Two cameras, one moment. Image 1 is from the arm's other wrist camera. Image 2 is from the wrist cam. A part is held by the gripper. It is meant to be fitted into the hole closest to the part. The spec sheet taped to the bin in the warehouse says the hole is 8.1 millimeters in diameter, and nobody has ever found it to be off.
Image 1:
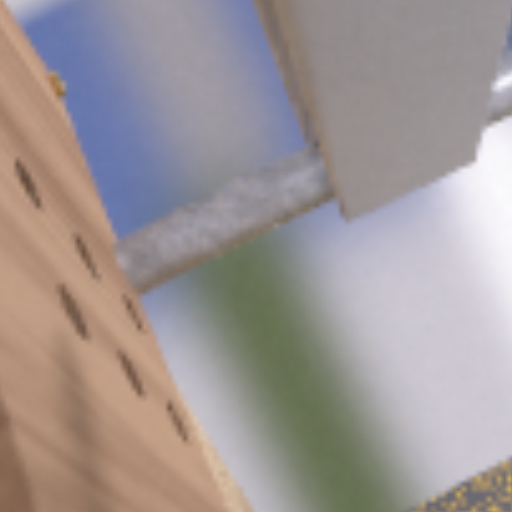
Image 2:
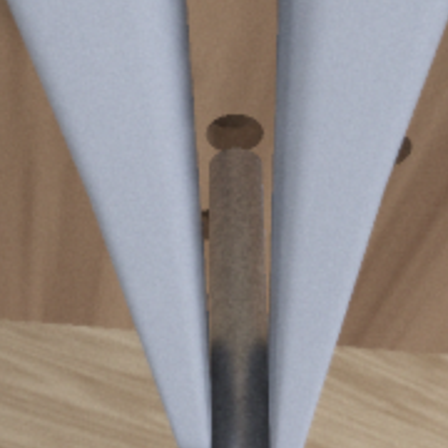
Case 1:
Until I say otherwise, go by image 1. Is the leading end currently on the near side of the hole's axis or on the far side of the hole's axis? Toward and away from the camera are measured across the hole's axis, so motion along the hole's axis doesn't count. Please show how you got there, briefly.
Image 1: leading end at (126, 269), hole at (73, 312)
Image 2: leading end at (235, 166), hole at (234, 133)
Let g be the gap along the axis, d the offset away from image 1's camera, and s the offset downward in image 1
s ≈ -1.7 mm
In image 1 it looks 8.0 mm out along the axis: 0.98 g + 0.18 d = 8.0
In image 2 it looks 4.0 mm out along the axis: 0.78 g + 0.59 d + 0.22 s = 4.0
Solving: g = 9.0 mm, d = -4.5 mm
Answer: near side
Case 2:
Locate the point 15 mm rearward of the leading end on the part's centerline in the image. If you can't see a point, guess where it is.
(237, 213)
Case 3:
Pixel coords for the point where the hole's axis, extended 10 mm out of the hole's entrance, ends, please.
(143, 276)
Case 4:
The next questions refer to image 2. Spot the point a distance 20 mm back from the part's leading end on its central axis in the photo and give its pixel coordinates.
(238, 298)
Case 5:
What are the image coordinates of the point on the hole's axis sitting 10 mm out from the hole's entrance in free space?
(235, 194)
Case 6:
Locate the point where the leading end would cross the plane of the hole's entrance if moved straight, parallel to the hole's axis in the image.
(234, 110)
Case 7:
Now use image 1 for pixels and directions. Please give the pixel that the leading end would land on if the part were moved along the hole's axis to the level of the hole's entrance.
(61, 303)
